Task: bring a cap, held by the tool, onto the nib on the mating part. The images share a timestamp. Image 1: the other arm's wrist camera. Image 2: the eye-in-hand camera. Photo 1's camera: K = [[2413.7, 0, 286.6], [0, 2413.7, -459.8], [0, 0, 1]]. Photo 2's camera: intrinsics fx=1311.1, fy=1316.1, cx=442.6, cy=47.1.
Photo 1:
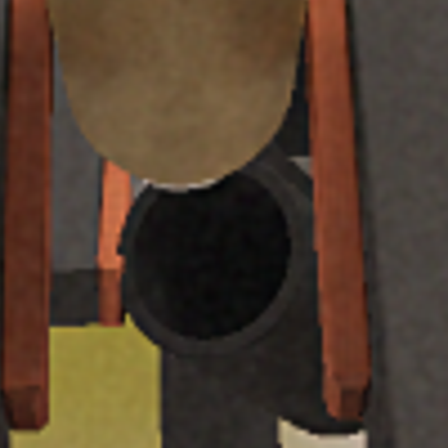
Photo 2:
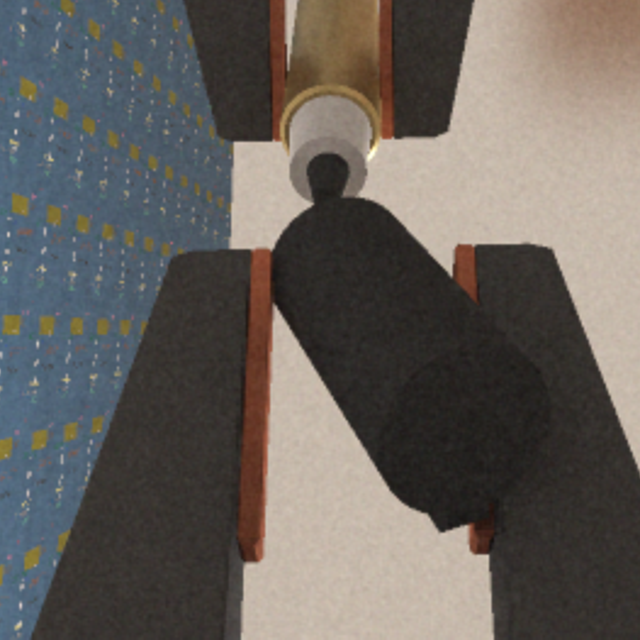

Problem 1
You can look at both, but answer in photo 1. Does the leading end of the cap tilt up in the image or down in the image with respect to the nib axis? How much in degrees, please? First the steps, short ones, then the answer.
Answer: Leading end at (210,252)
20 mm back along its center line: (297,314)
If it were straight, that would be at (208,295)
The difference has a component of 21.4 px down in the image
At about 13.86 px/mm, that's 21.4 / 13.86 = 1.5 mm
Its back end leans asin(1.5 / 20) = 4° that way, so its leading end points up in the image
Final answer: Up, 4 degrees
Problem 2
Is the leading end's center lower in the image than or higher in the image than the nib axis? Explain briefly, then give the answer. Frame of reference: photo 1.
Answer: Leading end at (210,252), nib at (181,135)
Gap along the axis ≈ 20.2 mm
Pushed straight on, it lands at (212,199)
Its miss has a component of 63.4 px down in the image
Scale that way ≈ 16.76 px/mm
Offset = 63.4 / 16.76 = 3.8 mm
Final answer: Lower
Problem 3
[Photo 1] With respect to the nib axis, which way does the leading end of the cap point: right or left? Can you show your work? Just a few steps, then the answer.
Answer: Leading end at (210,252)
20 mm back along its center line: (297,314)
If it were straight, that would be at (208,295)
The difference has a component of 88.1 px right
At about 13.33 px/mm, that's 88.1 / 13.33 = 6.6 mm
Its back end leans asin(6.6 / 20) = 19° that way, so its leading end points left
Final answer: Left
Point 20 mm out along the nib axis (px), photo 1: (182,195)
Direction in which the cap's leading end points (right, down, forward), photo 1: [-0.30, -0.48, -0.83]
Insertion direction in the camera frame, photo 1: [0.03, -0.43, -0.90]
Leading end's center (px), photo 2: (338,264)
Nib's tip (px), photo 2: (326,200)
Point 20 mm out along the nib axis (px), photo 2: (321,299)
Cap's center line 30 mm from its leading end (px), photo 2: (462,425)
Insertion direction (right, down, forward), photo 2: [-0.06, -0.37, 0.93]
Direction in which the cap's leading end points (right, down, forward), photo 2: [-0.38, -0.25, 0.89]
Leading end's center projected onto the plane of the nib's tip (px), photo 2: (341,168)
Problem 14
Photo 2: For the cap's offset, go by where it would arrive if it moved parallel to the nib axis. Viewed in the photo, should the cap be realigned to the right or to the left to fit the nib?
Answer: Left
